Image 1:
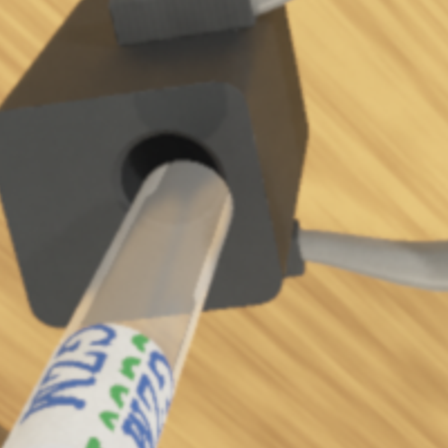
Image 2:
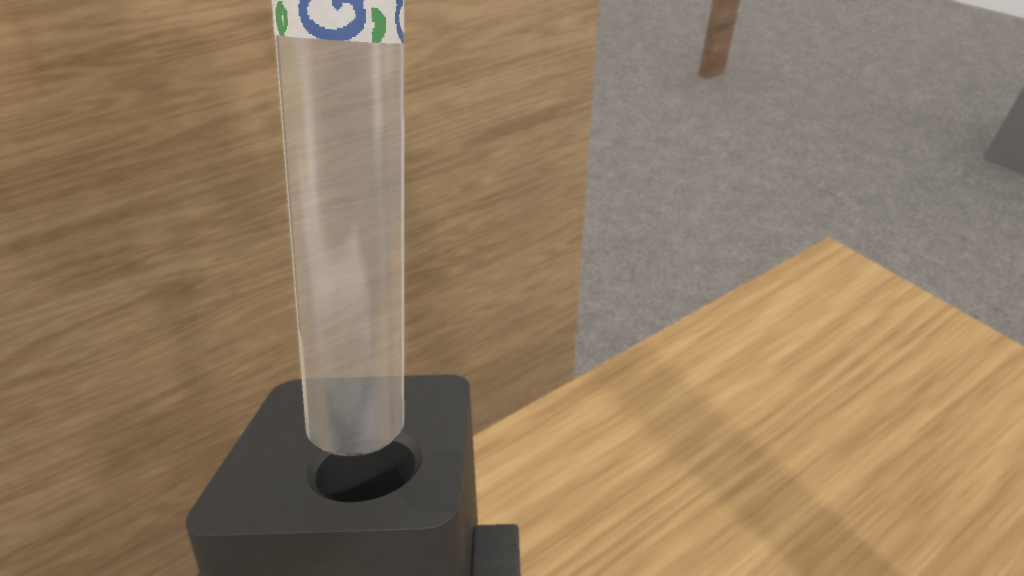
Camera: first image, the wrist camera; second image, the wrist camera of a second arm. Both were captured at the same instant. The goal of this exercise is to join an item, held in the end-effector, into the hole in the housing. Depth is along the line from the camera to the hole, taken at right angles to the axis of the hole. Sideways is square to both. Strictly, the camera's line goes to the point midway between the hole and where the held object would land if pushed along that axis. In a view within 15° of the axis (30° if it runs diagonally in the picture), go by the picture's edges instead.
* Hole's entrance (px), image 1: (169, 183)
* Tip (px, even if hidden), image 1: (186, 203)
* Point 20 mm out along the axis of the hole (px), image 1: (146, 240)
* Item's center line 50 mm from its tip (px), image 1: (122, 355)
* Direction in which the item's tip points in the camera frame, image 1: [0.06, -0.22, 0.97]
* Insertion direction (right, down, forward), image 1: [0.06, -0.32, 0.95]
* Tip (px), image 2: (356, 428)
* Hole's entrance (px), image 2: (365, 462)
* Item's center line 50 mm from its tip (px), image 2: (343, 97)
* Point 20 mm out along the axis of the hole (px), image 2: (351, 359)
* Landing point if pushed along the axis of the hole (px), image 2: (363, 481)
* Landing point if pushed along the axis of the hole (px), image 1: (196, 175)
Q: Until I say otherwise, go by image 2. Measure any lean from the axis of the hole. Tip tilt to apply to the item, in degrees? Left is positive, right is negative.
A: -5°
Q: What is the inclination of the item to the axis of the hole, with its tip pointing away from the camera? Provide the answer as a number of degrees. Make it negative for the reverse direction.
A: 3
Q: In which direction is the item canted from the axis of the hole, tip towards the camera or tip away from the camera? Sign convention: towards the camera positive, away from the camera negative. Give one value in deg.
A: -3
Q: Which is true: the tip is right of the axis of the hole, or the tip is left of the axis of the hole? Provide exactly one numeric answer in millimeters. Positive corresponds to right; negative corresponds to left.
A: -0.7
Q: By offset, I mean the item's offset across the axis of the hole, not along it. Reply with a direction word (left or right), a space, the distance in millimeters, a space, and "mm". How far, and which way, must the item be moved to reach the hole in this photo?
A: right 0.7 mm
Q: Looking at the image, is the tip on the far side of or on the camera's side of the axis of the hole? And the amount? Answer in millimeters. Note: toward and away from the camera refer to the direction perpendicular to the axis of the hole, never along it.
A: Camera's side, 4.9 mm
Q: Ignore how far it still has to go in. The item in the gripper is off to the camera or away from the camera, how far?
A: To the camera, 4.9 mm.
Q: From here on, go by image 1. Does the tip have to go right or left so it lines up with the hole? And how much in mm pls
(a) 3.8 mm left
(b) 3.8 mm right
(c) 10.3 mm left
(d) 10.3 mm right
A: a
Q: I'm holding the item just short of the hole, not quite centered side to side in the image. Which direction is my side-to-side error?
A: Rightward.
